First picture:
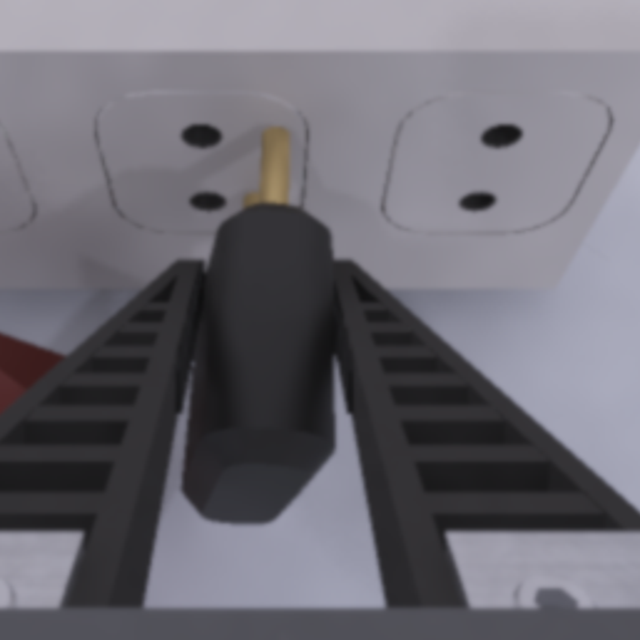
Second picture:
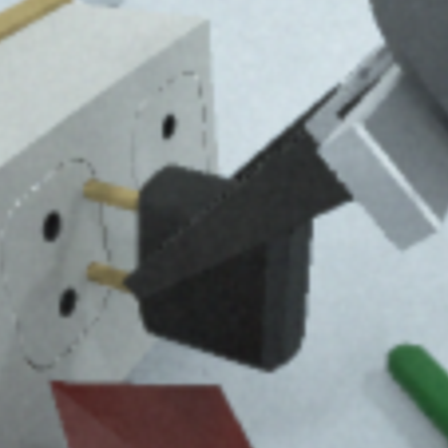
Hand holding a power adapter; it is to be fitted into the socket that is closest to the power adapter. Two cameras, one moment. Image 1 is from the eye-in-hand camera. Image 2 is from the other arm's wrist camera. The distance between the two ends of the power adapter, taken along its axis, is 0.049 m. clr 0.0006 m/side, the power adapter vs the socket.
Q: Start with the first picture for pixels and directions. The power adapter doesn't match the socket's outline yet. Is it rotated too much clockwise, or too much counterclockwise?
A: It's rotated too much clockwise.
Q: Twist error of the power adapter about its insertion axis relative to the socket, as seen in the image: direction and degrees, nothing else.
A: clockwise 10°
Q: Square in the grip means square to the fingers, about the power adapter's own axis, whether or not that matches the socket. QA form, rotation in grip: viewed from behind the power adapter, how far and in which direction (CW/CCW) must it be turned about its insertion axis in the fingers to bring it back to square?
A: 10° CCW
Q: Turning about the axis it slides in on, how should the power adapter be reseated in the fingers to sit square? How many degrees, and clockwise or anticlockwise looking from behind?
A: 10 degrees anticlockwise
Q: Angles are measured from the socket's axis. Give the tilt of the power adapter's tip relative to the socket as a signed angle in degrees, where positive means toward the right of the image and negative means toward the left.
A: +2°
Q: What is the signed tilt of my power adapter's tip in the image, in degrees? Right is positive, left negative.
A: 2°
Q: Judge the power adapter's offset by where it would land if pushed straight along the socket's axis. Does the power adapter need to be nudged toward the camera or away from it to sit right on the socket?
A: Away from it
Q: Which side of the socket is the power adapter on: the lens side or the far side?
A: the lens side
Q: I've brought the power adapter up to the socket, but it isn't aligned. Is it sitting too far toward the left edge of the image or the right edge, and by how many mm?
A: The right edge, 9.8 mm
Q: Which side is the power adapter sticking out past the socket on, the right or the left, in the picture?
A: right
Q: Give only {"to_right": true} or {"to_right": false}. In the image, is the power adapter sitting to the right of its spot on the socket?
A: {"to_right": true}
